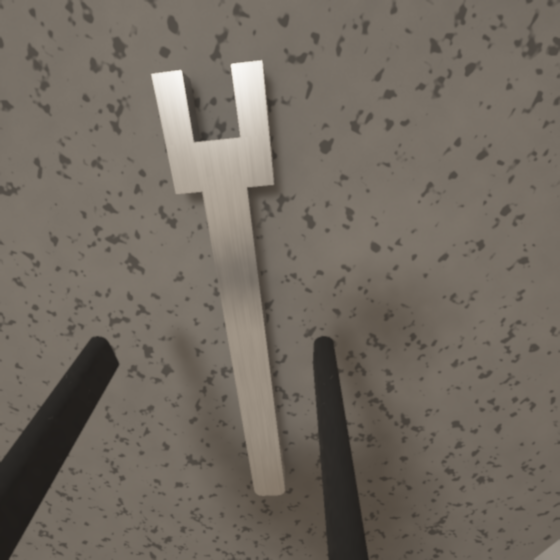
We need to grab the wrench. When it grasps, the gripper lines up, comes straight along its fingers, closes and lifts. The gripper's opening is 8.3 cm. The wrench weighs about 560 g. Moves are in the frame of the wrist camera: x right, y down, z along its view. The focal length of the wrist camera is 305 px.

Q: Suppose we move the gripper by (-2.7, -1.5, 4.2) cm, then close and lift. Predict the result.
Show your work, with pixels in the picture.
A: Open fingertips: (108, 306) and (256, 306)
Their height above the table: 0.5 cm
Way in: a finger hits the wrench at (263, 329).
Answer: A finger hits the wrench on the way in.

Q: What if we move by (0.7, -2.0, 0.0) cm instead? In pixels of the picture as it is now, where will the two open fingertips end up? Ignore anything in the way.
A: (130, 303) and (328, 302)

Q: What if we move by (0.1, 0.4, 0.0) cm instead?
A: (117, 360) and (315, 361)

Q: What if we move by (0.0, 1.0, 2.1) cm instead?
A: (138, 360) and (308, 360)

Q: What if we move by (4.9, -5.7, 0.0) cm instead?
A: (231, 215) and (431, 212)

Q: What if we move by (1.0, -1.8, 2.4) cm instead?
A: (161, 304) and (327, 303)

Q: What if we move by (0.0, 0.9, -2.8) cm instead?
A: (69, 397) and (322, 399)

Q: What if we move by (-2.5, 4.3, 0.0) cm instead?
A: (55, 452) and (251, 455)
